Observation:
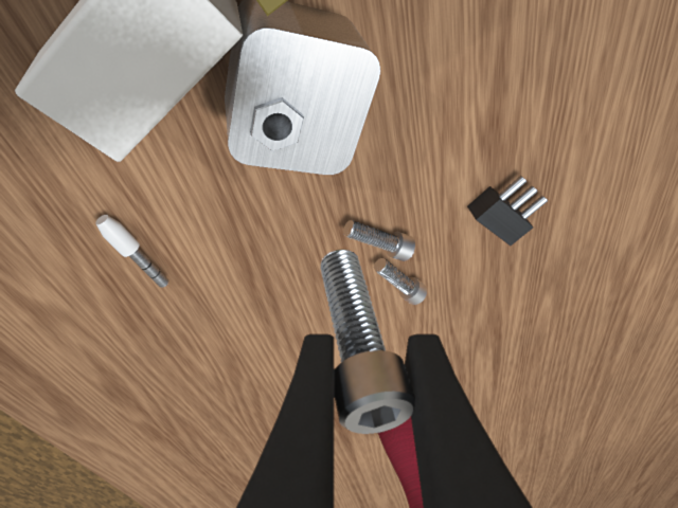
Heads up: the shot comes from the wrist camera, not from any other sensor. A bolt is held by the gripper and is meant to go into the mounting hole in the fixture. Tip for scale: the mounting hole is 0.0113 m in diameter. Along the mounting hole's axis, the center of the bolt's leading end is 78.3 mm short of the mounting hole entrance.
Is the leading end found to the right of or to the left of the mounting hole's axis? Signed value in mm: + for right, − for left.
7.3
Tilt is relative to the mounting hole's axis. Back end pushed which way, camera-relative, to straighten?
Toward the camera.
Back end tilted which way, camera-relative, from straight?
Away from the camera.
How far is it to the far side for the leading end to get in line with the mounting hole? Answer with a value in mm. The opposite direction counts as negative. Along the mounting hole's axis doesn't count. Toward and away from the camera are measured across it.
2.1
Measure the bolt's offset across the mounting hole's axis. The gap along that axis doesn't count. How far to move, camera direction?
2.1 mm away from the camera.
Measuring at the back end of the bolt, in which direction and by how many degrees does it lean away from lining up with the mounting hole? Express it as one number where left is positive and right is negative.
+2°
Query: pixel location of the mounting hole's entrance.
(277, 127)
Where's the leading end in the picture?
(339, 262)
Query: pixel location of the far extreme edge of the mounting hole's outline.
(281, 140)
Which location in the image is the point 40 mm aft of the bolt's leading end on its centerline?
(376, 407)
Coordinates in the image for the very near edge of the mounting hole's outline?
(273, 113)
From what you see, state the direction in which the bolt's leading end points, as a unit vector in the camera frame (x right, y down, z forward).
[-0.18, -0.70, 0.69]
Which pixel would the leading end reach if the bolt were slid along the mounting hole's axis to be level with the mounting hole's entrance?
(295, 117)
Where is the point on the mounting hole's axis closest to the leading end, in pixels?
(312, 275)
